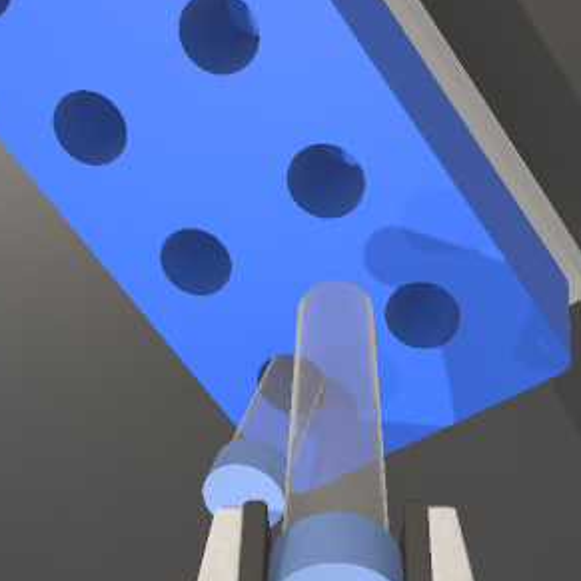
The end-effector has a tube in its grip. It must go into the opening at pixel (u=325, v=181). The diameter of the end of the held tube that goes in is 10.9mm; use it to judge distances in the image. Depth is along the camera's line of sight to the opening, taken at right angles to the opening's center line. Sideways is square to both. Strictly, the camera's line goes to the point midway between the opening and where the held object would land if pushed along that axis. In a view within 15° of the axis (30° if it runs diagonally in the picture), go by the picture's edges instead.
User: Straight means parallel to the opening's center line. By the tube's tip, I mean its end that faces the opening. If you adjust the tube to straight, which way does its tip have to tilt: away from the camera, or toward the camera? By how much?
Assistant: Toward the camera, 4 degrees

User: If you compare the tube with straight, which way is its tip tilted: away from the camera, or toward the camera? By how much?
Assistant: Away from the camera, 4 degrees

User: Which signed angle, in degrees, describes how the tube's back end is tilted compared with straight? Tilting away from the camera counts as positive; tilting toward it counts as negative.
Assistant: -4°

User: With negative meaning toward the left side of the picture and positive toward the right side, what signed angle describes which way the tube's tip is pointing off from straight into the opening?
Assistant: -10°

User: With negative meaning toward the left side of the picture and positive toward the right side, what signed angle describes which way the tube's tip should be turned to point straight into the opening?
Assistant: +10°

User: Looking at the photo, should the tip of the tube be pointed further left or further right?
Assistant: It should be pointed further right.

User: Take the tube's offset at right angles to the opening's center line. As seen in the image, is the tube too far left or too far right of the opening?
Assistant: Too far right

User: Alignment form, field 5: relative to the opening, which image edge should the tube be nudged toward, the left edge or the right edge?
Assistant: Left edge

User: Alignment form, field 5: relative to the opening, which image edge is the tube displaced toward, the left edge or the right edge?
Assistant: Right edge

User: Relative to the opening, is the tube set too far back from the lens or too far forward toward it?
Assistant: Too far back from the lens, 6.1 mm.

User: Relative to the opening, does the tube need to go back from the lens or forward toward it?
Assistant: Forward toward the lens, 6.1 mm.
